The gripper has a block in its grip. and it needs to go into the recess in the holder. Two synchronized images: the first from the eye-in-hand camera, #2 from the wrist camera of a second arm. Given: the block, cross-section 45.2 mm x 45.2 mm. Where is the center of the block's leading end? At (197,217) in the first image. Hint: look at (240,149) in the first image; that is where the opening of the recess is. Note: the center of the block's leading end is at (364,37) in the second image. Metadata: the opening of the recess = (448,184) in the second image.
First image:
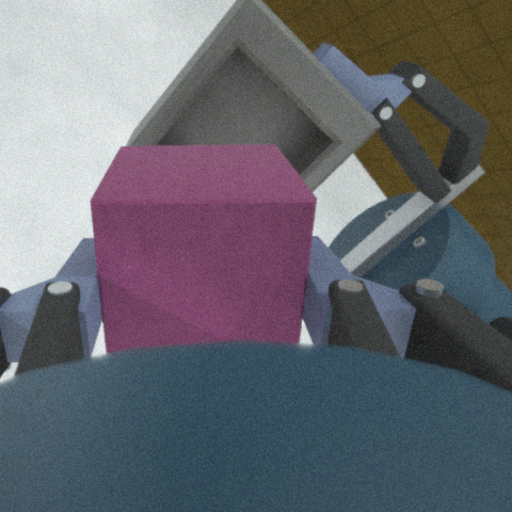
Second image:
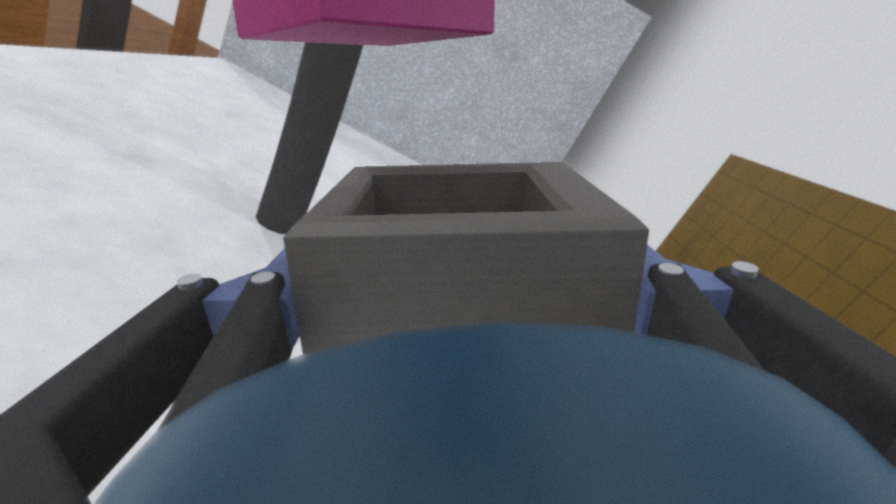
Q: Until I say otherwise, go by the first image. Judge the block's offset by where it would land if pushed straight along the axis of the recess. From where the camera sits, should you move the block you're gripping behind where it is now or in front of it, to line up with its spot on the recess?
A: In front
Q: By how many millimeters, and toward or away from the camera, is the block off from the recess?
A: 8.4 mm away from the camera.
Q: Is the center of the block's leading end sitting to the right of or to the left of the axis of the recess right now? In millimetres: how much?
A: 18.8 mm left
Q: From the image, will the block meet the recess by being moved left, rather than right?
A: No
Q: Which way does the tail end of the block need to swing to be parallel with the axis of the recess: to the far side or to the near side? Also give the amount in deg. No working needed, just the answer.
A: 1° to the far side
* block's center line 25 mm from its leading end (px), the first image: (199,250)
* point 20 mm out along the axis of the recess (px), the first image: (246,164)
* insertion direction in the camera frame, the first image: [0.01, -0.46, 0.89]
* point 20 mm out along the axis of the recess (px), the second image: (447,106)
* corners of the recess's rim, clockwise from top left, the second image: (371,169), (525,165), (563,208), (335,213)
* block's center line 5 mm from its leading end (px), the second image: (362,14)
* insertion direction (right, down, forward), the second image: [0.02, 0.93, 0.36]
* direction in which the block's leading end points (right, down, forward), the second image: [0.01, 0.93, 0.36]
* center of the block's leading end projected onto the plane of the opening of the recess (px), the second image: (376,182)
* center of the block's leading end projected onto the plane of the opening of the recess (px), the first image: (195,182)
